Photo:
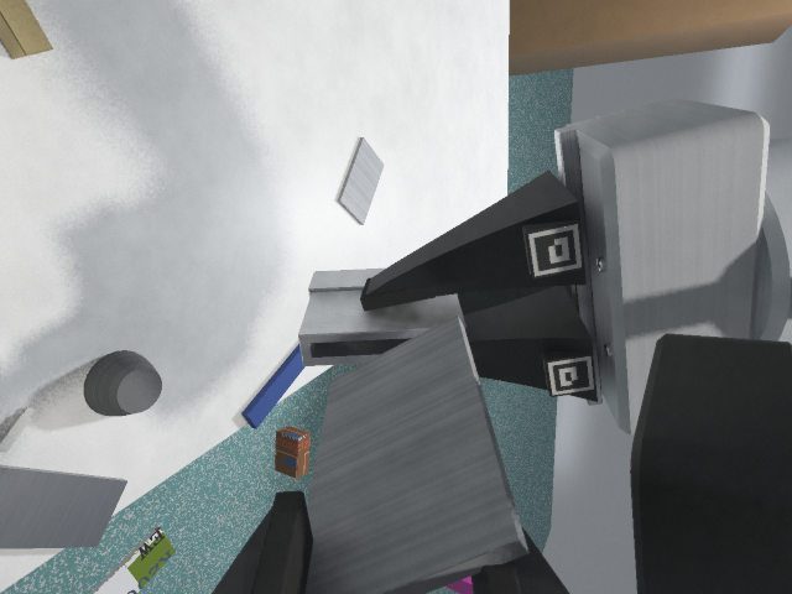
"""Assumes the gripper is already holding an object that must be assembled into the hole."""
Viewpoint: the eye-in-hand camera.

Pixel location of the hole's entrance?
(383, 347)

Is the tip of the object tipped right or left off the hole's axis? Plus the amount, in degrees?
0°

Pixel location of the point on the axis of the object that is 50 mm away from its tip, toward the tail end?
(397, 461)

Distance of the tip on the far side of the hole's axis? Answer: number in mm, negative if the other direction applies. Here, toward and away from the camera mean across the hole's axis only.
-2.5

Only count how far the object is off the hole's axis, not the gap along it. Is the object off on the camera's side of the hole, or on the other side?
the camera's side

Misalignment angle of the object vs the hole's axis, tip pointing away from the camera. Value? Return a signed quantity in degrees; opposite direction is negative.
1

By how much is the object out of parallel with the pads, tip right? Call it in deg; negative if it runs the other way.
0

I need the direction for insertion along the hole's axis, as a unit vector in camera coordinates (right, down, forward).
[-0.03, -0.45, 0.89]

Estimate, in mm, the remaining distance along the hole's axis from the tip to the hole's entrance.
7.4 mm

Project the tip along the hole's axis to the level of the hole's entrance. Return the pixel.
(395, 341)

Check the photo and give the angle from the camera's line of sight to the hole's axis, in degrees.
33°

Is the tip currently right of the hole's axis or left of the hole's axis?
Right

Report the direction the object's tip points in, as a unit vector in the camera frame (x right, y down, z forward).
[-0.02, -0.44, 0.90]

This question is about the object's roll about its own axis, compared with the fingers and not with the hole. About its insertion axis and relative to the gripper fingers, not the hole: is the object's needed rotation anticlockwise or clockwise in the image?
clockwise

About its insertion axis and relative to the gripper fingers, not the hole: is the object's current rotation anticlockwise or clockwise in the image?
anticlockwise

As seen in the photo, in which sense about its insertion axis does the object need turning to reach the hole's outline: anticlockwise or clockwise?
clockwise

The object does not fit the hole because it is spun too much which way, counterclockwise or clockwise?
counterclockwise

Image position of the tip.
(395, 353)
